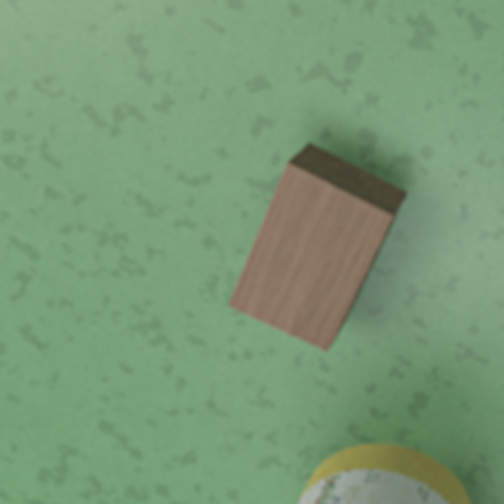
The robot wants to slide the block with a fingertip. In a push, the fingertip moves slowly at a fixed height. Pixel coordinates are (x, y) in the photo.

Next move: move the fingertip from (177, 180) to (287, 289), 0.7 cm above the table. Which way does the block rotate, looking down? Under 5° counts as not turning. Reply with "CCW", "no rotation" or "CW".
CCW
